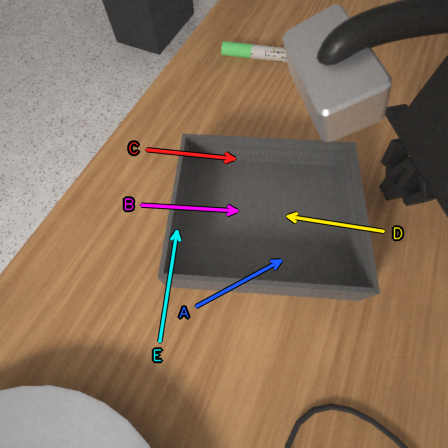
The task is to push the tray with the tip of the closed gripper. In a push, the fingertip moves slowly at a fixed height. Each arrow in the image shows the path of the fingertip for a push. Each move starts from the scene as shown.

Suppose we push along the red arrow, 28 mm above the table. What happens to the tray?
It slides, and turns clockwise by about 15° (seen from above).

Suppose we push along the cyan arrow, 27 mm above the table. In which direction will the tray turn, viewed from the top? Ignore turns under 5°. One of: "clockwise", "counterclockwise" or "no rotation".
clockwise
